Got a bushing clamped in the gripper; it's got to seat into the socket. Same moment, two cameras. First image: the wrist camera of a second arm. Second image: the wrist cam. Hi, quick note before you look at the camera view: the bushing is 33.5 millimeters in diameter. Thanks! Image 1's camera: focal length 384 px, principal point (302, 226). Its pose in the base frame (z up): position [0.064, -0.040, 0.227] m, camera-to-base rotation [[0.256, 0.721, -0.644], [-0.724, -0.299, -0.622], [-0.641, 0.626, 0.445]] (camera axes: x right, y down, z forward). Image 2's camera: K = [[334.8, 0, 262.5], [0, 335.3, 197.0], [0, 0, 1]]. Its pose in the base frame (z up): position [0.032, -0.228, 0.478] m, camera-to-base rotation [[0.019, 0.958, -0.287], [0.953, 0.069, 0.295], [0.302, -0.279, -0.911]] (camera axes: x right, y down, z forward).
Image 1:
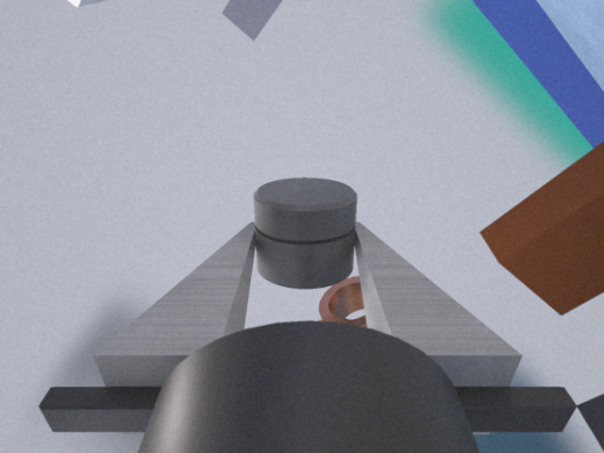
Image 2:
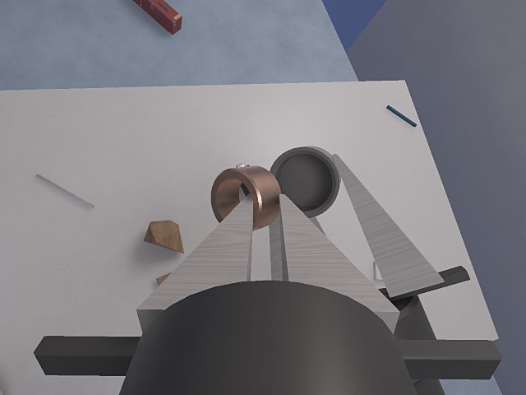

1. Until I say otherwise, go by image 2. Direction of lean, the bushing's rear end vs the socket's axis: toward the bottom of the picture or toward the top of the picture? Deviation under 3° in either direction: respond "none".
none

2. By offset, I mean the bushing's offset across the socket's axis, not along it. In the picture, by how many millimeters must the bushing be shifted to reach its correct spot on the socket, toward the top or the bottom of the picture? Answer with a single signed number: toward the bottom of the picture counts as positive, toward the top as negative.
-5.4 mm

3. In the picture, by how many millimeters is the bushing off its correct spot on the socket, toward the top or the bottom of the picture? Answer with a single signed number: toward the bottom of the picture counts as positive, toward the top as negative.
+5.4 mm

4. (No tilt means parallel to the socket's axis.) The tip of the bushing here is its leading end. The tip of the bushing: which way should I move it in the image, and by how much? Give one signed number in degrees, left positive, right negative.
21.6°

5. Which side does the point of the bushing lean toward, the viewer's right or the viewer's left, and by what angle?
The viewer's right, 21.6°
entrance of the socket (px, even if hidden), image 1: (305, 264)
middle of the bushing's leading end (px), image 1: (352, 300)
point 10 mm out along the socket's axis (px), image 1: (304, 284)
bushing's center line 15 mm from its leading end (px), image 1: (361, 322)
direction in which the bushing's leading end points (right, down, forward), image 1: [-0.34, -0.81, -0.48]
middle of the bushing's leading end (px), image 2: (255, 196)
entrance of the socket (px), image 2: (302, 183)
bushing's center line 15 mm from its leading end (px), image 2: (237, 201)
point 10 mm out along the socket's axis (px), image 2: (300, 185)
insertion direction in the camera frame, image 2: [0.25, -0.16, 0.95]
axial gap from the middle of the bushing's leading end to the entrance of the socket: 21.2 mm
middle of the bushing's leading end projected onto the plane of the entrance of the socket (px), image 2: (265, 191)
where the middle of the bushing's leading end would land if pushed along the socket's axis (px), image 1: (355, 259)

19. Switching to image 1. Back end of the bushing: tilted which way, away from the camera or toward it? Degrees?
Away from the camera, 10.4°

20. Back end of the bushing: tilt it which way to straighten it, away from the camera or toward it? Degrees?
Toward the camera, 10.4°
